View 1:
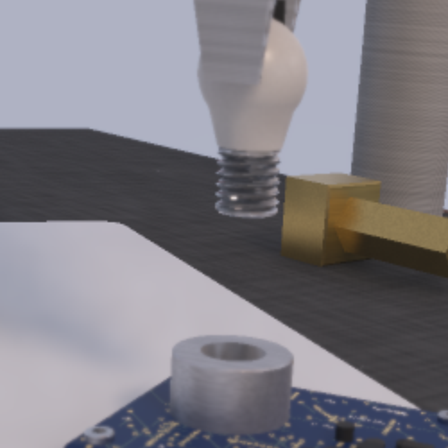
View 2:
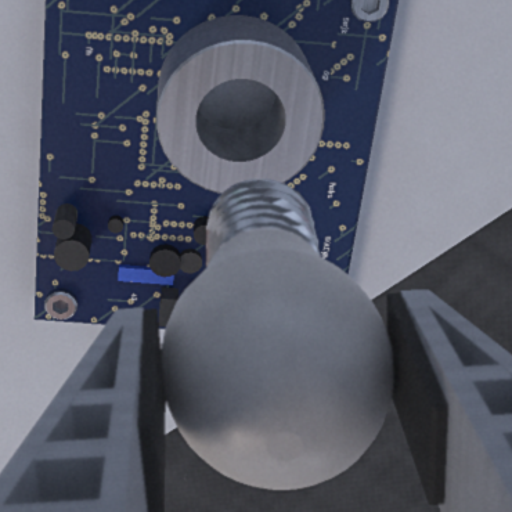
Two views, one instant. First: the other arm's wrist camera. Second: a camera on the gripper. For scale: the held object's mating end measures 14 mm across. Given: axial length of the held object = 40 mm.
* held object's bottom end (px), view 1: (246, 211)
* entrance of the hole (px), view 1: (233, 351)
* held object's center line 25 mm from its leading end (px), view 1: (251, 92)
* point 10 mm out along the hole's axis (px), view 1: (235, 309)
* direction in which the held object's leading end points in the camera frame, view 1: [-0.06, 0.92, 0.38]
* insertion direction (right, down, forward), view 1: [-0.08, 0.93, 0.35]
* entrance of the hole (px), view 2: (240, 121)
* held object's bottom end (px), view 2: (259, 223)
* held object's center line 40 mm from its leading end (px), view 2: (284, 444)
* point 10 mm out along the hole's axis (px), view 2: (245, 146)
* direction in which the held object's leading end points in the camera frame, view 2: [0.04, -0.34, 0.94]
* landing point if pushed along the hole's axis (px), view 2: (241, 127)
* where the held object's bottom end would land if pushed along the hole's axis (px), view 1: (238, 352)
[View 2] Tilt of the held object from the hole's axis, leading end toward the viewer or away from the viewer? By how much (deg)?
away, 1°
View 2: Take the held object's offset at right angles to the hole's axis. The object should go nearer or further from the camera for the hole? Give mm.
Nearer, 1.1 mm.
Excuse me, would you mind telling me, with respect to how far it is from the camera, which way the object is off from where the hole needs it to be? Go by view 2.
Too far from the camera
